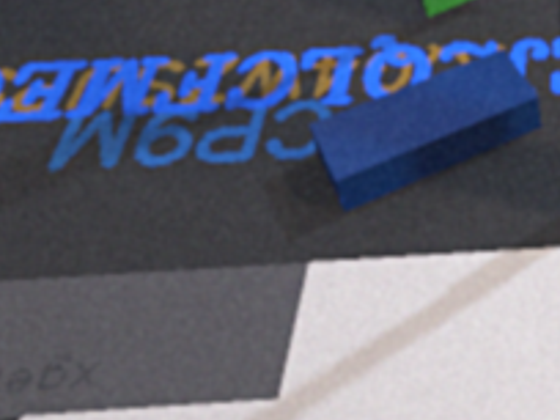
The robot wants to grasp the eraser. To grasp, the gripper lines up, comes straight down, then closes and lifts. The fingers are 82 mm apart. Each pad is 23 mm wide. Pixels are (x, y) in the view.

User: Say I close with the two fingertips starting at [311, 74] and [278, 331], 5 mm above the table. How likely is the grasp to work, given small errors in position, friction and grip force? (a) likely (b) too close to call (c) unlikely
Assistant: c
